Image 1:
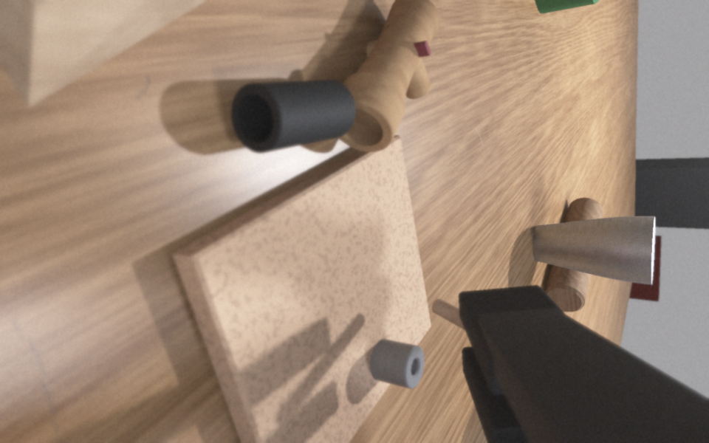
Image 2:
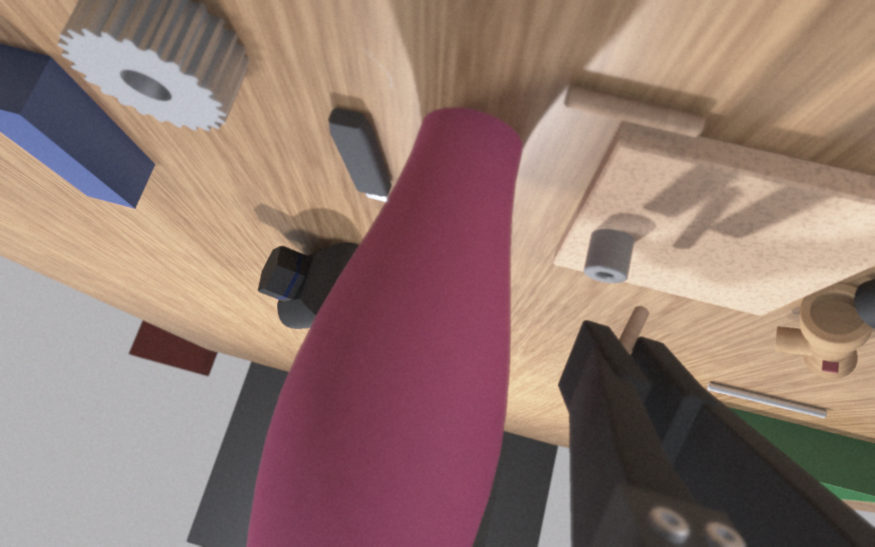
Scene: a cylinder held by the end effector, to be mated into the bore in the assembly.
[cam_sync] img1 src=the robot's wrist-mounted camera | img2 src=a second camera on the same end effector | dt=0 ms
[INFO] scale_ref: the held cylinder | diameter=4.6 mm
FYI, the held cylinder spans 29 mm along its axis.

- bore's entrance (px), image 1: [415, 367]
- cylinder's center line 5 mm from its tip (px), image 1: [449, 312]
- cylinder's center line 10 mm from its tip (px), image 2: [629, 335]
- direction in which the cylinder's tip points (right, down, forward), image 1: [-0.76, -0.37, 0.54]
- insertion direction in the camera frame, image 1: [-0.84, -0.04, 0.54]
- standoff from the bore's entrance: 3 mm
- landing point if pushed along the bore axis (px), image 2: [644, 298]
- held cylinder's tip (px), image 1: [434, 304]
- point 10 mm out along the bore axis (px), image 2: [598, 308]
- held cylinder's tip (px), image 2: [642, 309]
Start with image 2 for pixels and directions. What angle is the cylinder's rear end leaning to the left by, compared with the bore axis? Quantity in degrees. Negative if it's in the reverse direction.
+14
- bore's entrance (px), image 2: [605, 275]
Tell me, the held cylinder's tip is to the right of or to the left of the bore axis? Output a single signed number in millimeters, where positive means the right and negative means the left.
+12
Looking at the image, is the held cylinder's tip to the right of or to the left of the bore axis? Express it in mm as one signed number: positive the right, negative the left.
+12
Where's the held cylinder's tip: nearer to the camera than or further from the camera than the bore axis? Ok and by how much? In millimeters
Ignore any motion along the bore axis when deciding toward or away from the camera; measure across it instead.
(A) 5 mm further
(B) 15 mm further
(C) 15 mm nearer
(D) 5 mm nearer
B
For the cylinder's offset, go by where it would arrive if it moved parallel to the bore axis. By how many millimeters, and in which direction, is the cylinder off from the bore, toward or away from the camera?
15 mm away from the camera
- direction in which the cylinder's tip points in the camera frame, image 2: [0.52, -0.75, 0.41]
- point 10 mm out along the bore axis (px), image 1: [447, 374]
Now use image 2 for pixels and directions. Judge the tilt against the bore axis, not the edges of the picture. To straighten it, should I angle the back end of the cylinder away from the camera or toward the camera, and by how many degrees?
Away from the camera, 14 degrees
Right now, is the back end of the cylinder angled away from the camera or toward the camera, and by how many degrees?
Toward the camera, 14 degrees
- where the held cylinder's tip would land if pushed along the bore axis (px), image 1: [424, 302]
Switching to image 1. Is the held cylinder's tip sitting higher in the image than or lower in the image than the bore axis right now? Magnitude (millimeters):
higher, 19 mm
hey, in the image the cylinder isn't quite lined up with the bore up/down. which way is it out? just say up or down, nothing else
up
